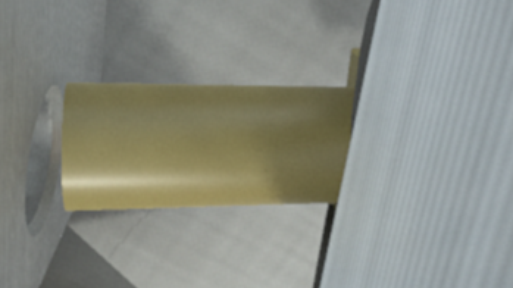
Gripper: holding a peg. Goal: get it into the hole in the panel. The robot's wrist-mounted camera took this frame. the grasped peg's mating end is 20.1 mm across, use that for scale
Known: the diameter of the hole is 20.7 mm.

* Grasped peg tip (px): [67, 146]
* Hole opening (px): [46, 160]
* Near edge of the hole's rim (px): [30, 159]
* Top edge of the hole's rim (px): [55, 95]
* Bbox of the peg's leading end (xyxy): [61, 82, 71, 210]
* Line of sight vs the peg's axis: 86°
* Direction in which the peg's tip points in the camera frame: [-0.97, -0.01, -0.24]
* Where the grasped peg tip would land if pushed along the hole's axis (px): [47, 144]
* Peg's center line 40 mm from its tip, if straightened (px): [315, 173]

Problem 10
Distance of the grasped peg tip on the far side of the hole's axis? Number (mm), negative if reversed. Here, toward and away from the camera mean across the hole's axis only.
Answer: -0.6

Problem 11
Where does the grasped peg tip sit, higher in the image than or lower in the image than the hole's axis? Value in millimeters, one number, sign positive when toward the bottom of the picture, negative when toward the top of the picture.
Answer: -2.6

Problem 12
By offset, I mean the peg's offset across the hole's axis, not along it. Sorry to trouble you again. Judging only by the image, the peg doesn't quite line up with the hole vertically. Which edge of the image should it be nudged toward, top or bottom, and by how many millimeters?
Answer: Bottom, 2.6 mm

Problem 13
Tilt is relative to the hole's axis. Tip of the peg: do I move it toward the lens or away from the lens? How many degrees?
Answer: Away from the lens, 6°
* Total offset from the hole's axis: 2.6 mm
